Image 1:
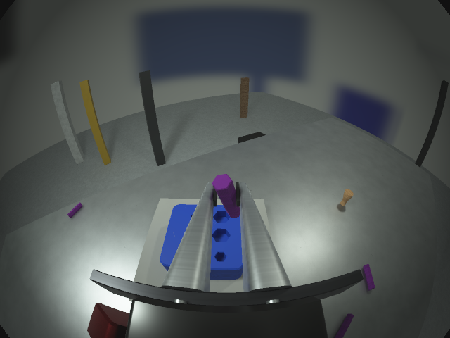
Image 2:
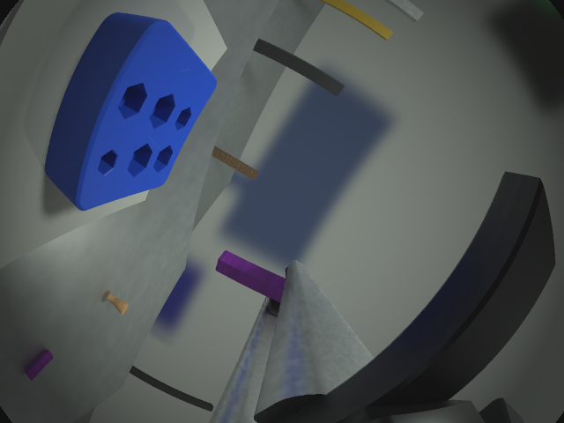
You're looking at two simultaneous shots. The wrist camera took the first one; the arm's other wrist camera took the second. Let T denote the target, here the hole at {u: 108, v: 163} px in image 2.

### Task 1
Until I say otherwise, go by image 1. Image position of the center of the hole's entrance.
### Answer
(220, 256)
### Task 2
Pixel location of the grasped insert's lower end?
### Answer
(234, 211)
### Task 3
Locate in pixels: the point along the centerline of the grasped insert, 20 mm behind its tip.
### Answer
(230, 201)
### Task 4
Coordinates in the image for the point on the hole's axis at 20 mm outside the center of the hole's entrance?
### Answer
(220, 249)
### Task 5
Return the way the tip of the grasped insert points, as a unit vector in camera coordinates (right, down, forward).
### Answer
[0.20, 0.58, 0.79]
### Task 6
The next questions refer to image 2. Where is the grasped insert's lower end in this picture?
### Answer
(221, 260)
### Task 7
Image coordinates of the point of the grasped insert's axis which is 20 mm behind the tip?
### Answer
(258, 279)
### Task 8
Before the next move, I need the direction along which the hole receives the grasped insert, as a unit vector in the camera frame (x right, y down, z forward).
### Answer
[-0.85, -0.50, -0.15]
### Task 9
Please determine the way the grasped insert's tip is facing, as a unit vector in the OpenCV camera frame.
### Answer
[-0.91, -0.38, 0.17]
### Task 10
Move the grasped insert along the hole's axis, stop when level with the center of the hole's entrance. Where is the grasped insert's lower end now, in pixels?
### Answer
(108, 184)
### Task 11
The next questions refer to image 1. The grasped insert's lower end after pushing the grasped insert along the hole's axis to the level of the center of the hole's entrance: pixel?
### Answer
(232, 252)
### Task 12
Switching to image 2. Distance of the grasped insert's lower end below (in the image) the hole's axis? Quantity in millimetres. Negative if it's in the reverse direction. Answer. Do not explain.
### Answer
9.2
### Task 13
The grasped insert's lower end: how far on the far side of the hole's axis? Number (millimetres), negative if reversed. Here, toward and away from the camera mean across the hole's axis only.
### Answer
11.3
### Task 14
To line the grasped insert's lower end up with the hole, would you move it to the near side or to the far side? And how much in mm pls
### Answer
11.3 mm to the near side
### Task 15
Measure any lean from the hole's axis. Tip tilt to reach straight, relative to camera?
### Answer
20.1° toward the camera.
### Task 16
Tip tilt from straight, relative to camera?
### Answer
20.1° away from the camera.
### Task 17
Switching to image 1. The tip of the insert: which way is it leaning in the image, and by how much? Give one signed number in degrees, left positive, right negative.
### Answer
-11.7°
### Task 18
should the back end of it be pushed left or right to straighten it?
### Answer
right
